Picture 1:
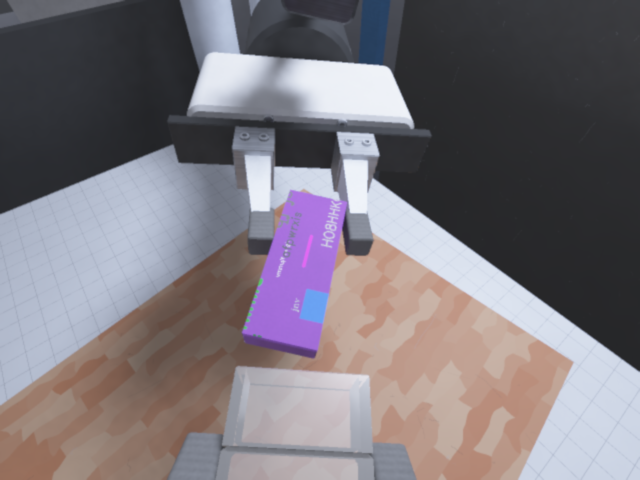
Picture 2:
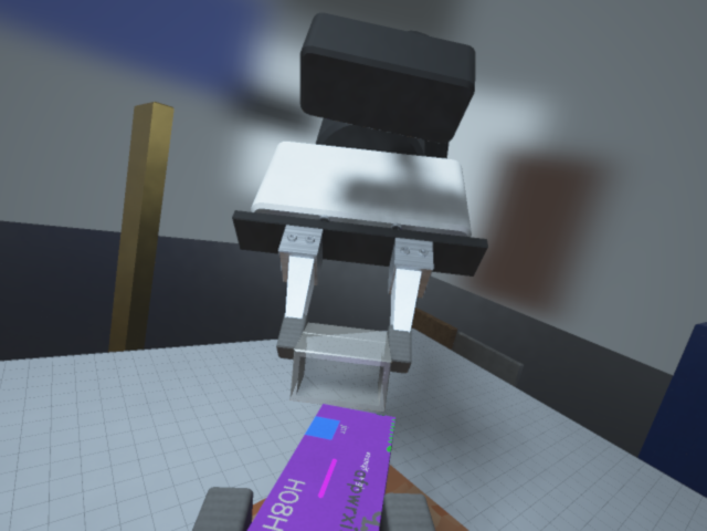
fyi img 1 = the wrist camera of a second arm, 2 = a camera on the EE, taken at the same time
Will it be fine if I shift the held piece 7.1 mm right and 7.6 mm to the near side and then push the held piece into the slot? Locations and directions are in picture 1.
No. Tilt the held piece's back end 9 degrees left and 3 degrees to the far side, pivoting on its tip. Then make that move, and slide it straight in.

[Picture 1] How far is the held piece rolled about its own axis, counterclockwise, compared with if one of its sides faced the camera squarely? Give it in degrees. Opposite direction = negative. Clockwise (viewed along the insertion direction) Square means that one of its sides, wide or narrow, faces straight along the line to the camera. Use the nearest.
-4

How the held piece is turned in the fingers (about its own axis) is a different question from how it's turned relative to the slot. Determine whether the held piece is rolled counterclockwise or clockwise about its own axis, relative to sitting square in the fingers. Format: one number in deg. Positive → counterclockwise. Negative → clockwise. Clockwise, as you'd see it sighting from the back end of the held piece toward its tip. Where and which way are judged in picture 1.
-1

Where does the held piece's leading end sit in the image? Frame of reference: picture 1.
(279, 347)

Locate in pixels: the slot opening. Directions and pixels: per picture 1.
(301, 379)

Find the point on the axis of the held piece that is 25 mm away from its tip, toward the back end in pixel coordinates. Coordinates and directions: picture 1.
(298, 276)

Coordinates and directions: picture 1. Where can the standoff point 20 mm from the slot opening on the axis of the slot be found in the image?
(305, 311)

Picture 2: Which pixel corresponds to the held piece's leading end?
(357, 422)

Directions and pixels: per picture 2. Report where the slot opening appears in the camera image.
(339, 381)

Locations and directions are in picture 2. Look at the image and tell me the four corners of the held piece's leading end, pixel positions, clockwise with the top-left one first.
(324, 404), (393, 417), (391, 441), (322, 427)

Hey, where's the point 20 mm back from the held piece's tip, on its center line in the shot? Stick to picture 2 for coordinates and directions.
(344, 460)

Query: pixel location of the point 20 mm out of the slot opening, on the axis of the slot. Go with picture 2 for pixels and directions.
(334, 413)

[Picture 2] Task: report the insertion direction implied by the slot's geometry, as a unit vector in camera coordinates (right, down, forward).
[0.04, -0.15, 0.99]

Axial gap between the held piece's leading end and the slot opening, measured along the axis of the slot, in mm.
11.0 mm

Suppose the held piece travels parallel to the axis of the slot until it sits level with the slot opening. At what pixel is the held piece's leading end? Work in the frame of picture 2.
(358, 404)

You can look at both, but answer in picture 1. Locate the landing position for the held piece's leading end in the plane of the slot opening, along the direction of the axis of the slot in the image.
(275, 385)
